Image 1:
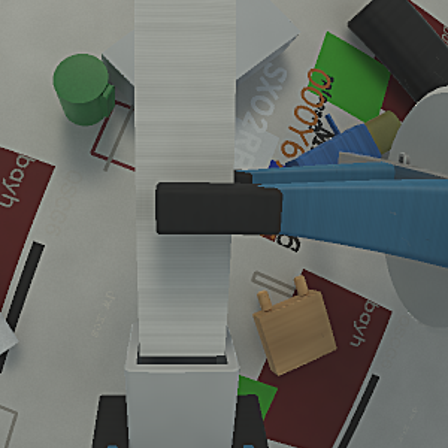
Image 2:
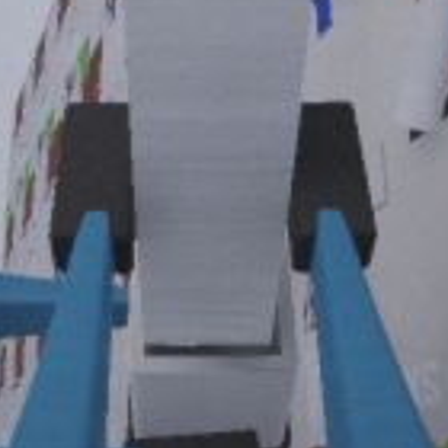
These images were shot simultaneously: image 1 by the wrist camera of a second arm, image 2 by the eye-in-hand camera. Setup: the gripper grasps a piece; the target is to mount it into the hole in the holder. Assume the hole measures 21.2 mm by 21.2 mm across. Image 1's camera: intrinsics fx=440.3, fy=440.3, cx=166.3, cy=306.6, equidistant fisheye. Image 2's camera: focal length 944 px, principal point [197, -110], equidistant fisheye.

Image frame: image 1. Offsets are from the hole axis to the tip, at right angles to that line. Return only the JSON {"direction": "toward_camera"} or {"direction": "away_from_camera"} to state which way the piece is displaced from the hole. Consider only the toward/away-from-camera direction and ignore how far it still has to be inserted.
{"direction": "toward_camera"}
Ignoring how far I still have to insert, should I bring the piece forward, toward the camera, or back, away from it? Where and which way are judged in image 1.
I should bring it back.
